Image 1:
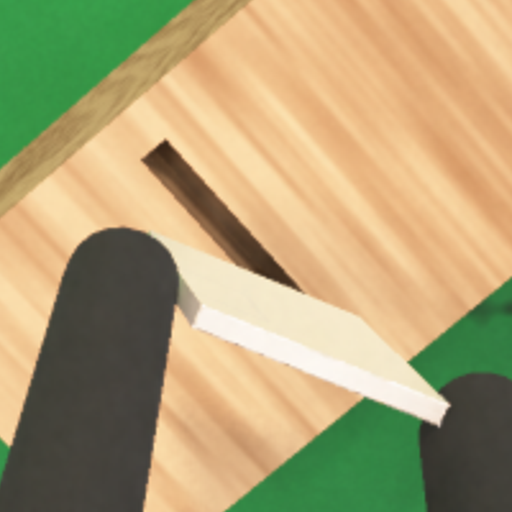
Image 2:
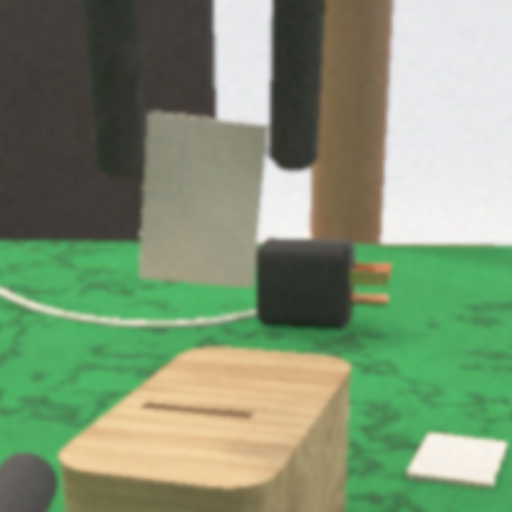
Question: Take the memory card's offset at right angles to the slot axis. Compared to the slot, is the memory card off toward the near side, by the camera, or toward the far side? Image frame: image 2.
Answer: Toward the far side, 2 mm.
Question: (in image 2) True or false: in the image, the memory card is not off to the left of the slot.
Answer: True
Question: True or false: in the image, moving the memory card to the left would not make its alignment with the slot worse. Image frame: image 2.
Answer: True
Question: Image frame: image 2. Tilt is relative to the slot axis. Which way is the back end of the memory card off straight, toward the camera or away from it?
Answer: Away from the camera, by 7°.
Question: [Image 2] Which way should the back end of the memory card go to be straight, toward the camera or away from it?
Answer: Toward the camera, by 7°.
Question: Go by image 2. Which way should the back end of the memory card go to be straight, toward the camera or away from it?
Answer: Toward the camera, by 7°.
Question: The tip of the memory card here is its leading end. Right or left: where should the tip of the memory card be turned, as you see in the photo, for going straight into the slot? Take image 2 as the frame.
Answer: right
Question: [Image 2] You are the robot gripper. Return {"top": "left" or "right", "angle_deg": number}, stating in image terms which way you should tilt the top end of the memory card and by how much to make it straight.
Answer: {"top": "left", "angle_deg": 7}
